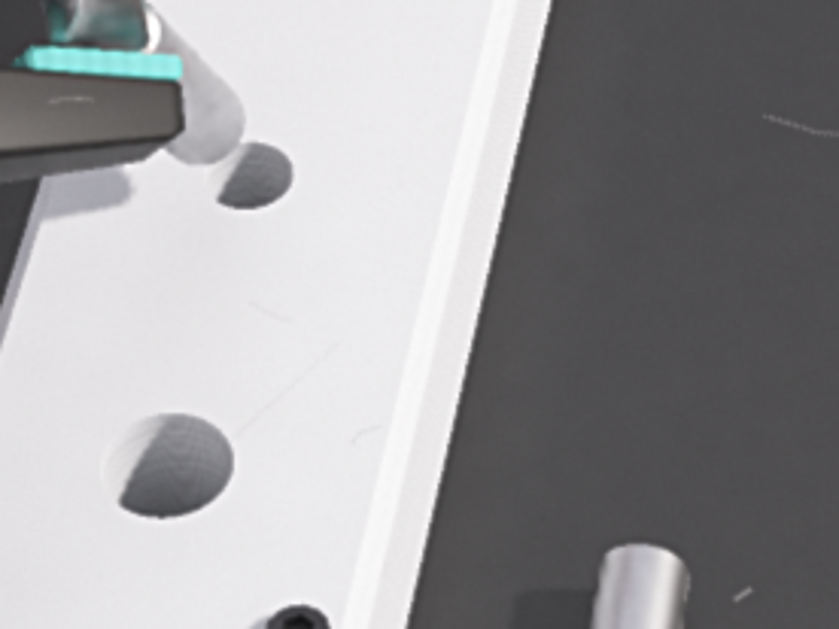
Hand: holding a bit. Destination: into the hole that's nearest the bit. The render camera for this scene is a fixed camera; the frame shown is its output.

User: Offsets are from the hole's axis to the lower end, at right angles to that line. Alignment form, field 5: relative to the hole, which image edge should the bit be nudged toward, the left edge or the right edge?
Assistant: Right edge

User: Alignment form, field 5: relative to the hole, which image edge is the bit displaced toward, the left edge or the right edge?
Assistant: Left edge

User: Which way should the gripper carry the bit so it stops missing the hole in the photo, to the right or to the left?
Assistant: It should carry it to the right.

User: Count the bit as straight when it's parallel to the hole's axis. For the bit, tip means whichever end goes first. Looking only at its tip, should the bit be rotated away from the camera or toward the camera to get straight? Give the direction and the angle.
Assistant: Toward the camera, 25°

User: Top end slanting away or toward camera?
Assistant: toward

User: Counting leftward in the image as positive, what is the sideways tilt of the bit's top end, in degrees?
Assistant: 13°

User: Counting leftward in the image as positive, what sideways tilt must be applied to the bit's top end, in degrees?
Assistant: -13°
